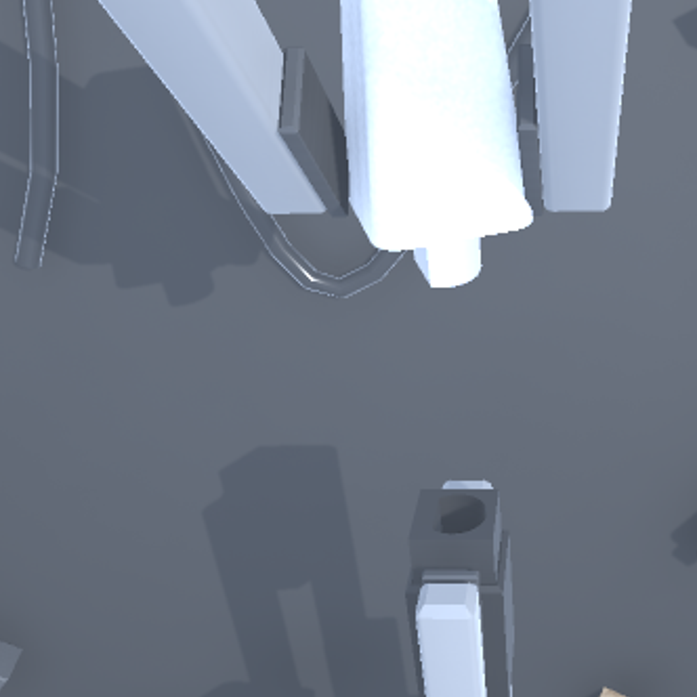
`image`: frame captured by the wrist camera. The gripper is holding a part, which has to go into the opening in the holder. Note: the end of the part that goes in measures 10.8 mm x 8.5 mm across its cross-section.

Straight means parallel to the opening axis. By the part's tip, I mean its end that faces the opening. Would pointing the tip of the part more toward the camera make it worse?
No
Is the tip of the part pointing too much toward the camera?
No
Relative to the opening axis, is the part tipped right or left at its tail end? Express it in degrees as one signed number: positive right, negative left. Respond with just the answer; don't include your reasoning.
-1
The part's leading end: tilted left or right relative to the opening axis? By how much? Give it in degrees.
1 degree right
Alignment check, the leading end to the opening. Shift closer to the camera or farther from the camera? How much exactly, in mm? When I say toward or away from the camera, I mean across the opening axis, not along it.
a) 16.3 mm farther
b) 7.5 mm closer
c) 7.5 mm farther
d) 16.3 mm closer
a
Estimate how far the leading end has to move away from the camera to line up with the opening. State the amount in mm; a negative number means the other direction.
16.3
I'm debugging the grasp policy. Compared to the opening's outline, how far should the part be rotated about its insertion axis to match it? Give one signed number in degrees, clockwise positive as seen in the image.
23°
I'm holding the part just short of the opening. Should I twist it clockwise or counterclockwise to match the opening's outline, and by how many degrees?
Clockwise, 23 degrees.
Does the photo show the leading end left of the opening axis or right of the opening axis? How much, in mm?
1.5 mm right
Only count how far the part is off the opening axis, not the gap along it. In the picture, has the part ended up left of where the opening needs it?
No
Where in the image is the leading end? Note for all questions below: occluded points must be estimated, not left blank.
(443, 270)
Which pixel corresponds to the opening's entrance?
(455, 513)
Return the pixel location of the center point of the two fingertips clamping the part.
(438, 181)
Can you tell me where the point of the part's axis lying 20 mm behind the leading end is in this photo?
(429, 130)
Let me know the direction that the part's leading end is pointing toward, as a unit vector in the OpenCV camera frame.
[0.02, 0.80, 0.59]
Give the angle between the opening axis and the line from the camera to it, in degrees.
53
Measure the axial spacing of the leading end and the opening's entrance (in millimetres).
55.8
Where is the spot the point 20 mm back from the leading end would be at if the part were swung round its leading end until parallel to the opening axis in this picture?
(431, 126)
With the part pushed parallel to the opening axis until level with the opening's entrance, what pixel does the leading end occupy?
(468, 569)
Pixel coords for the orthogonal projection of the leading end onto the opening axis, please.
(430, 233)
